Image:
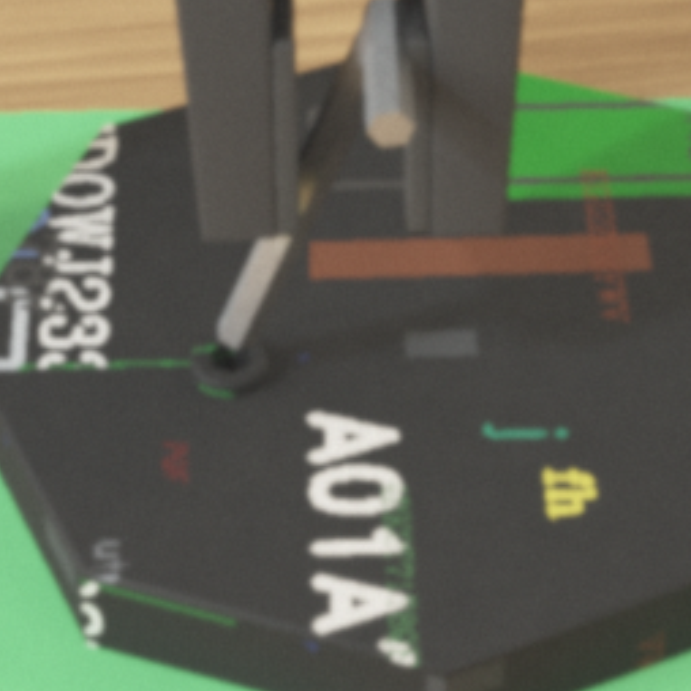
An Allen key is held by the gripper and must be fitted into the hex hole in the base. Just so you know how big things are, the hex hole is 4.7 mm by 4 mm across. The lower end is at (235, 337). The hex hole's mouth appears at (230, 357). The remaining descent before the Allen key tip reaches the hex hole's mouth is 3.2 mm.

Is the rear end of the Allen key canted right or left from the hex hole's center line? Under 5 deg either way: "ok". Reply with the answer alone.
right
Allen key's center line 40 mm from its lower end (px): (378, 38)
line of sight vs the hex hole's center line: 47 deg
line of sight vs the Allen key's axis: 49 deg
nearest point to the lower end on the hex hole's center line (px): (229, 333)
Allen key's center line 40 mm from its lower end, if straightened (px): (220, 10)
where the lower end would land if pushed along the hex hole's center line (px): (236, 360)
